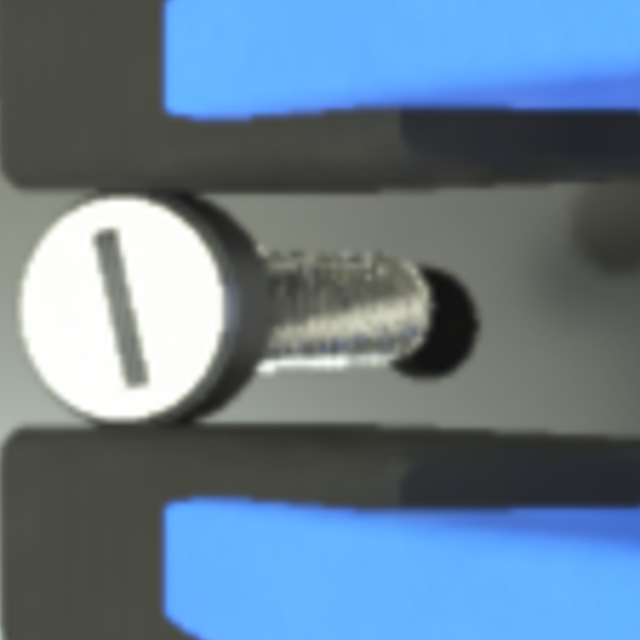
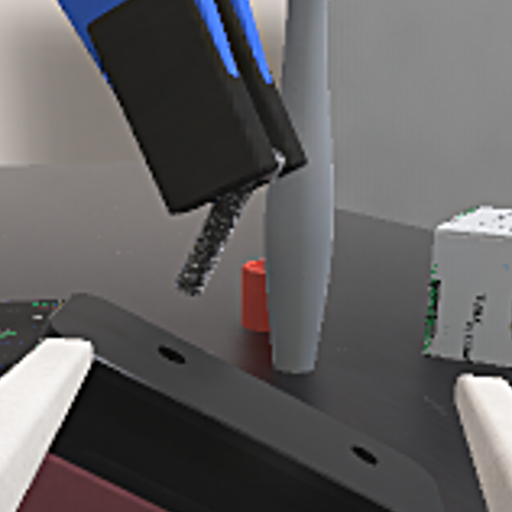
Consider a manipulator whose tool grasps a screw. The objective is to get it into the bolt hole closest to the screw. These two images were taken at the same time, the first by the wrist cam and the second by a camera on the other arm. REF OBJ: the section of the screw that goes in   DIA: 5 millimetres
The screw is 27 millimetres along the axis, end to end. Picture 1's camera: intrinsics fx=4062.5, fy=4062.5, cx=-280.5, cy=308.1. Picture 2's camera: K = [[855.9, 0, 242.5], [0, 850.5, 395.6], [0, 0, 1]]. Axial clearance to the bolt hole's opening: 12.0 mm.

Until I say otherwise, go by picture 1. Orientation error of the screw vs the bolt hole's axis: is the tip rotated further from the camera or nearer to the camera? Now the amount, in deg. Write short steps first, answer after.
If it were straight, the screw would be seen about 22° from end-on
It's seen about 22° from end-on
Its tail end leans 22 - 22 = 0°
Answer: 0°
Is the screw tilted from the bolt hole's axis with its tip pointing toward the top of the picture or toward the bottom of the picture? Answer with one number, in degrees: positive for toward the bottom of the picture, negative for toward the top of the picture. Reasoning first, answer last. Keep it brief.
Tip at (380, 308)
20 mm back along its center line: (194, 308)
If it were straight, that would be at (194, 337)
The difference has a component of 28.4 px toward the top of the picture
At about 24.68 px/mm, that's 28.4 / 24.68 = 1.2 mm
Its tail end leans asin(1.2 / 20) = 3° that way, so its tip points toward the bottom of the picture
Answer: 3
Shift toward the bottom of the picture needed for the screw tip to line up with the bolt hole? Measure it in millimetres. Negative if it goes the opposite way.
1.0
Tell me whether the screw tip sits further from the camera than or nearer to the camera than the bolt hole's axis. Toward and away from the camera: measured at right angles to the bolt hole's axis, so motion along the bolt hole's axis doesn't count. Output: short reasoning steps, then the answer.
Picture 1: tip at (380, 308), bolt hole at (424, 323)
Picture 2: tip at (187, 289), bolt hole at (171, 355)
Let g be the gap along the axis, d the offset away from picture 1's camera, and s the offset downward in picture 1
s ≈ -1.0 mm
In picture 1 it looks 1.8 mm out along the axis: 0.37 g + 0.93 d + 0.01 s = 1.8
In picture 2 it looks 11.1 mm out along the axis: 0.94 g - 0.02 d + 0.34 s = 11.1
Solving: g = 12.1 mm, d = -2.9 mm
Answer: Nearer
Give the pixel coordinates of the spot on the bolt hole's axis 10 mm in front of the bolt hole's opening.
(343, 337)
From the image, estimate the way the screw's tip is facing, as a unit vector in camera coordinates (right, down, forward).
[0.52, 0.00, 0.86]
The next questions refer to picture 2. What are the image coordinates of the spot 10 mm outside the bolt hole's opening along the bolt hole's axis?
(197, 306)
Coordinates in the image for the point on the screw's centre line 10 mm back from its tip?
(212, 238)
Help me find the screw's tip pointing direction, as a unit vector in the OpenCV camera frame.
[-0.45, 0.80, 0.39]
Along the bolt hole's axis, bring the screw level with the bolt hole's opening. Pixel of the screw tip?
(156, 348)
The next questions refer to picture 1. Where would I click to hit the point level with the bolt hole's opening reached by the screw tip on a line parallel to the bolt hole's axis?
(477, 293)
